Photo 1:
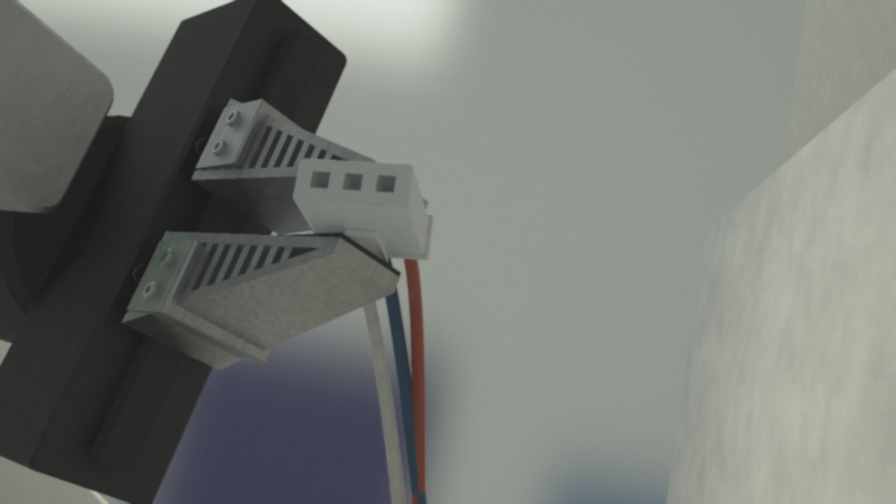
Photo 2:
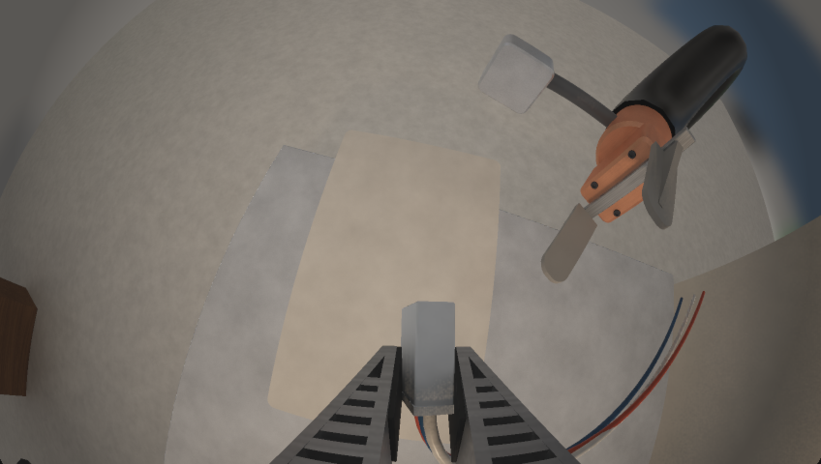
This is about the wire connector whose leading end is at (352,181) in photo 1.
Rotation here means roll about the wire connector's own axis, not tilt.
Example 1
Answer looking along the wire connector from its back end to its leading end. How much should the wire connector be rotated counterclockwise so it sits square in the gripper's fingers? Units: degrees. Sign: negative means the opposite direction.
12.2

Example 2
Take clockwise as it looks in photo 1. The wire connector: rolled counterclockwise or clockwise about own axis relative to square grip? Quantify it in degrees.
12.2° counterclockwise

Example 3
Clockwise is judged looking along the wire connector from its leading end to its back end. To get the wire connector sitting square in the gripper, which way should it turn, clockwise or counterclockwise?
Clockwise

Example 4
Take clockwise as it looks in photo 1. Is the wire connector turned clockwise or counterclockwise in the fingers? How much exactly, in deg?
12.2° counterclockwise
